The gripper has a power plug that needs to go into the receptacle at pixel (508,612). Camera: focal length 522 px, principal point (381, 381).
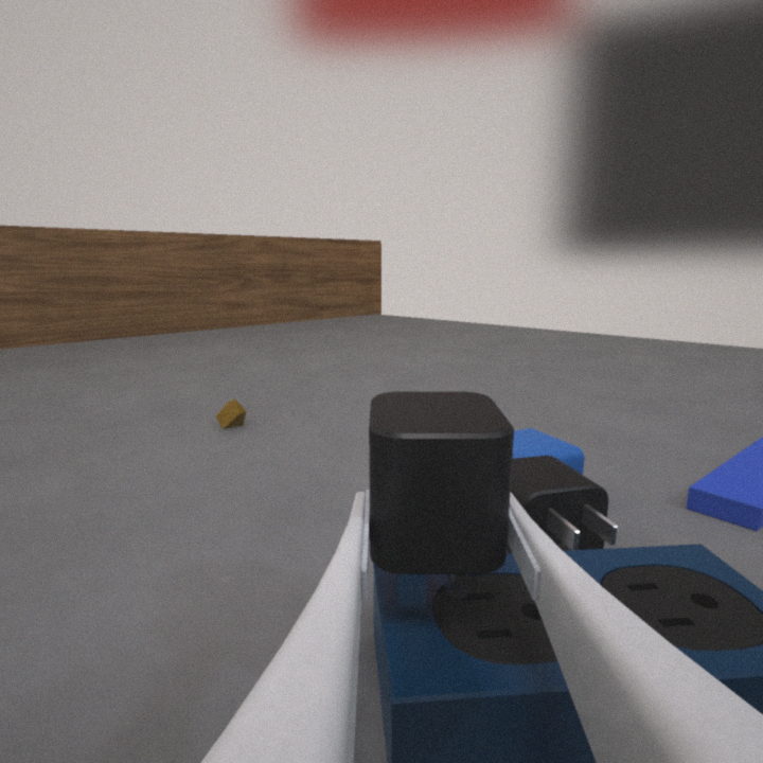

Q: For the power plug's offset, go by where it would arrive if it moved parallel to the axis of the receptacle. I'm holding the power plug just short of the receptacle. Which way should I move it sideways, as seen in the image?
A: Right.

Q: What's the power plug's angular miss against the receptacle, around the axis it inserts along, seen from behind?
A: 5 degrees clockwise

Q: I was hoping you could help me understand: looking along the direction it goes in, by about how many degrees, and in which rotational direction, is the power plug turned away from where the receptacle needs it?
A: 5° clockwise

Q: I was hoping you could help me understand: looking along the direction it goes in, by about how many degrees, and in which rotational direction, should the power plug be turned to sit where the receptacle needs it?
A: 5° counterclockwise

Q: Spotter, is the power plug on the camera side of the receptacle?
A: No

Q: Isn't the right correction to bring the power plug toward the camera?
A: Yes
